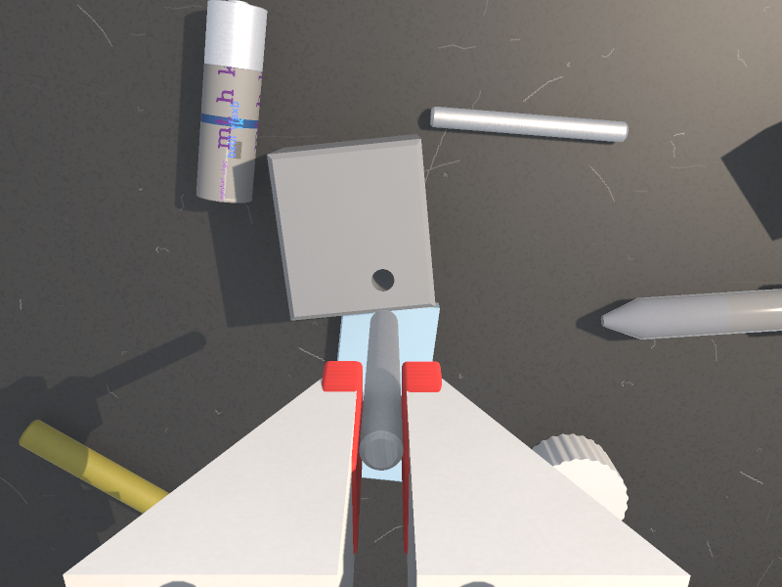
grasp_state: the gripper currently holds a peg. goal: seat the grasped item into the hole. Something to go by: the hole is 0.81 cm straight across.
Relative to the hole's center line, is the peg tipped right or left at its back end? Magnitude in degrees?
0.0°

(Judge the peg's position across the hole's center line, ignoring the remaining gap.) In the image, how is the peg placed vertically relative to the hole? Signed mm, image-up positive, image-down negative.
+1.2 mm

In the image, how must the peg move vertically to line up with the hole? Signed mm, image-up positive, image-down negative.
-1.2 mm
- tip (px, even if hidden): (384, 322)
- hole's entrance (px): (382, 280)
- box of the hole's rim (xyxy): [371, 269, 394, 291]
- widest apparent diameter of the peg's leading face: 20 px
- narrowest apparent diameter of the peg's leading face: 19 px
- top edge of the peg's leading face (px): (384, 312)
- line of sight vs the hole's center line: 14.1°
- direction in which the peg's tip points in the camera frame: [0.00, -0.26, 0.97]
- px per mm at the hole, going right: 2.8
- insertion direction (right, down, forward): [0.00, -0.26, 0.97]

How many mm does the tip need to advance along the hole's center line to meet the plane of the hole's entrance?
Unclear from nearly end-on: about 42 to 68 mm. A look from the side would help.
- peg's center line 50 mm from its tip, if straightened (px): (382, 394)
